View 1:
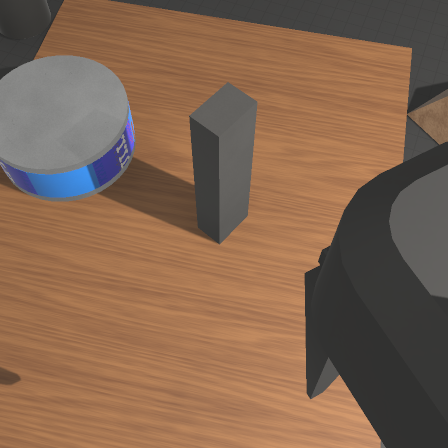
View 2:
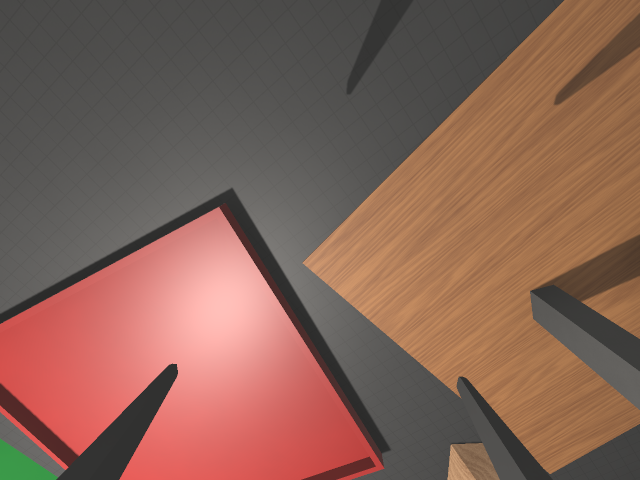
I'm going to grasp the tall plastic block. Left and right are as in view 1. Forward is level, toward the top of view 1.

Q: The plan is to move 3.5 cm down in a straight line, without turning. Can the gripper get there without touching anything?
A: Yes.
